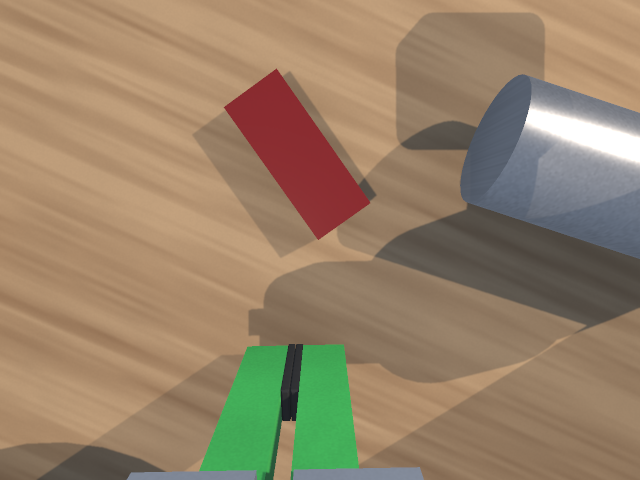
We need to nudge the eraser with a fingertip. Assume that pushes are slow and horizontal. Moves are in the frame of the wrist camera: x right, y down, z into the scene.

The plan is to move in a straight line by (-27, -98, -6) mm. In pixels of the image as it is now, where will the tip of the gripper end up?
(213, 65)

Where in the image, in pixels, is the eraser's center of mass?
(298, 158)

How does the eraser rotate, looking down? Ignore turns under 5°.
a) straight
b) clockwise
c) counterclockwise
b
